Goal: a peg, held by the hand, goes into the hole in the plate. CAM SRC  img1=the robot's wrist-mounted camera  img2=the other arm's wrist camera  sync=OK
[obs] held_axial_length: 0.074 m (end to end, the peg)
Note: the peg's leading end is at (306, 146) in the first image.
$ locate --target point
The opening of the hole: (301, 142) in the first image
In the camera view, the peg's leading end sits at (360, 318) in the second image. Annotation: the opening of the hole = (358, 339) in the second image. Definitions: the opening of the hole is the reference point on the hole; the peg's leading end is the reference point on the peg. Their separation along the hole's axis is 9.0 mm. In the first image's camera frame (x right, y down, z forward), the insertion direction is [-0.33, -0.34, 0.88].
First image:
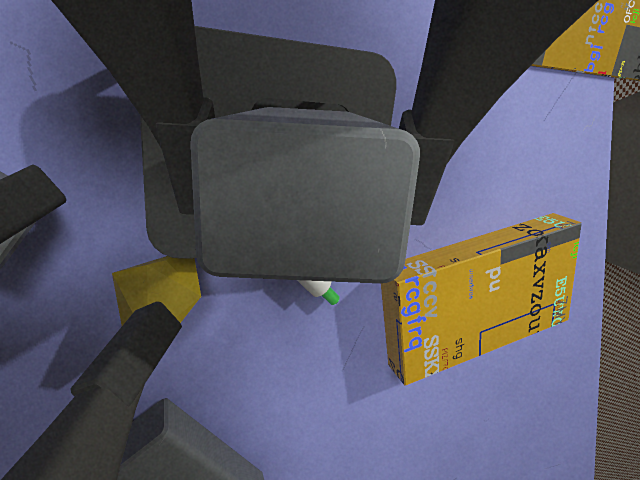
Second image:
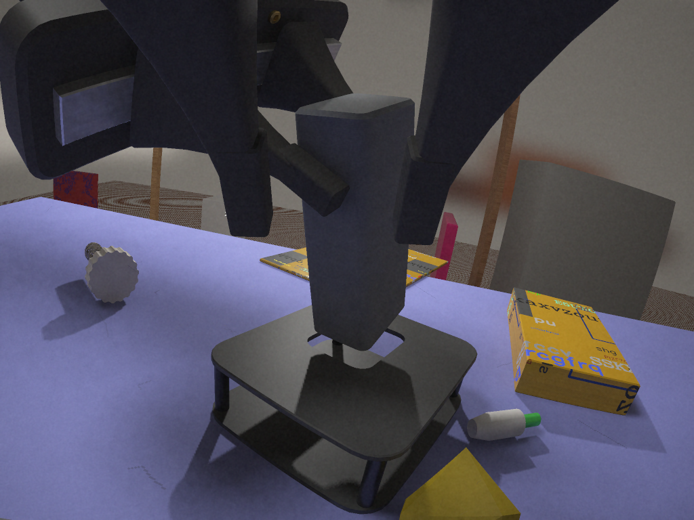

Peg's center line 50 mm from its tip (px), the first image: (305, 176)
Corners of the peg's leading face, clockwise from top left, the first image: (262, 110), (353, 116), (348, 180), (261, 175)
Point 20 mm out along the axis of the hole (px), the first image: (322, 151)
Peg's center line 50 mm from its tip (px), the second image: (359, 184)
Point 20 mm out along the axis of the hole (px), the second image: (367, 289)
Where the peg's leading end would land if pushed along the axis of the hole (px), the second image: (356, 340)
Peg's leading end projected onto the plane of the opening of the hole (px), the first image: (298, 142)
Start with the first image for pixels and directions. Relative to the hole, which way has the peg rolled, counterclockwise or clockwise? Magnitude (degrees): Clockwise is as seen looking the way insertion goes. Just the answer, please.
Counterclockwise, 2°
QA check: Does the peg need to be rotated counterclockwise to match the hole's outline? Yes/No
No
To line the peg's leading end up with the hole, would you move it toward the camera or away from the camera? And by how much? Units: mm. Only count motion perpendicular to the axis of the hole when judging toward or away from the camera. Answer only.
Away, 1.0 mm
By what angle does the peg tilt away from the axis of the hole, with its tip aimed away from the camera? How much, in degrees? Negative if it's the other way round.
17
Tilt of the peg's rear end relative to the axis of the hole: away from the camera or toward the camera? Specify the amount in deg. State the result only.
Toward, 17°
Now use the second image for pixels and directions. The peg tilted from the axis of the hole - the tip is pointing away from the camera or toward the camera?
Away
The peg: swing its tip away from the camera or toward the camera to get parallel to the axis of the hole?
Toward
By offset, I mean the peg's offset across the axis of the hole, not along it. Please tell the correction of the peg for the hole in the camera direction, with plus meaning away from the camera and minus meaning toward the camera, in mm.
+0.9 mm
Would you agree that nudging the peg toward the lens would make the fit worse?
Yes
